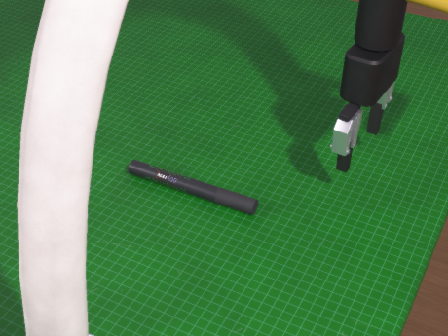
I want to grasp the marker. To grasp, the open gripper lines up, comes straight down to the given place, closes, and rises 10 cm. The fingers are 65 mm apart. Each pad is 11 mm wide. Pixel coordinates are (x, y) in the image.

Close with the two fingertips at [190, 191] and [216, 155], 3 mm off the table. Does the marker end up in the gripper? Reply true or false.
false
